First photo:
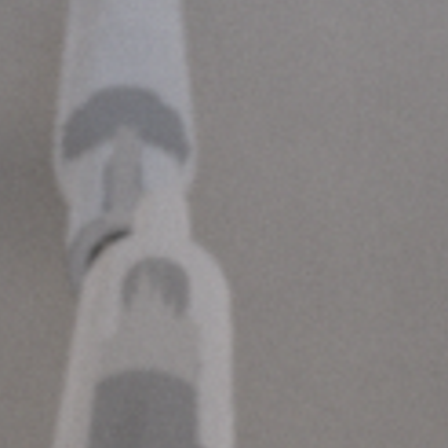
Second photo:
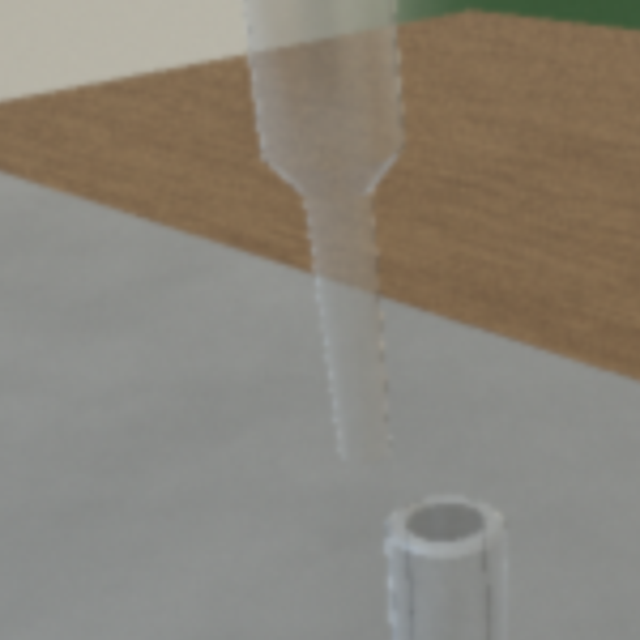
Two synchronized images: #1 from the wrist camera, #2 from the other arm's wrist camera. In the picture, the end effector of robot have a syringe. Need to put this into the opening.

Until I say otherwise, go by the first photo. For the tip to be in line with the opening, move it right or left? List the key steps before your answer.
Tip at (162, 212), opening at (124, 269)
Gap along the axis ≈ 4.9 mm
Pushed straight in, it lands at (161, 194)
Its miss has a component of 39.1 px right
Scale that way ≈ 12.43 px/mm
Offset = 39.1 / 12.43 = 3.1 mm
Final answer: left
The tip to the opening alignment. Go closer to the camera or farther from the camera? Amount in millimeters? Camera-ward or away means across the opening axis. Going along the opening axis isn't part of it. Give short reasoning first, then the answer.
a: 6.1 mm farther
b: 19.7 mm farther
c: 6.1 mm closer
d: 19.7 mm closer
The first photo: tip at (162, 212), opening at (124, 269)
The second photo: tip at (365, 452), opening at (445, 522)
Let g be the gap along the axis, d the offset away from the first photo's camera, and s the offset to the right in the first photo
s ≈ 3.1 mm
In the first photo it looks -4.4 mm out along the axis: 0.3 g + 0.95 d - 0.02 s = -4.4
In the second photo it looks 5.8 mm out along the axis: 0.88 g + 0.01 d + 0.48 s = 5.8
Solving: g = 5.0 mm, d = -6.1 mm
Final answer: a
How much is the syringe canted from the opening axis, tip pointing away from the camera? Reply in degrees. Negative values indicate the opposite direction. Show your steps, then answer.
If it were straight, the syringe would be seen about 16° from end-on
It's seen about 15° from end-on
Its tail end leans 16 - 15 = 1° closer to the camera, so its tip points farther from the camera
Final answer: 1
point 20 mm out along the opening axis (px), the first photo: (124, 354)
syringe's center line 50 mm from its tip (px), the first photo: (145, 432)
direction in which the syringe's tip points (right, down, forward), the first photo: [0.05, -0.14, 0.99]
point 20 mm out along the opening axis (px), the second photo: (435, 280)
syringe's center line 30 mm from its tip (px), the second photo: (325, 71)
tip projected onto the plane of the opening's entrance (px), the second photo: (369, 506)
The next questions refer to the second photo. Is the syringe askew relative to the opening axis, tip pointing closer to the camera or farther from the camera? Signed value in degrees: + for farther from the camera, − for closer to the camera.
2
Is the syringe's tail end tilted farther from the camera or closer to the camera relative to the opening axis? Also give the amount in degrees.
closer, 2°
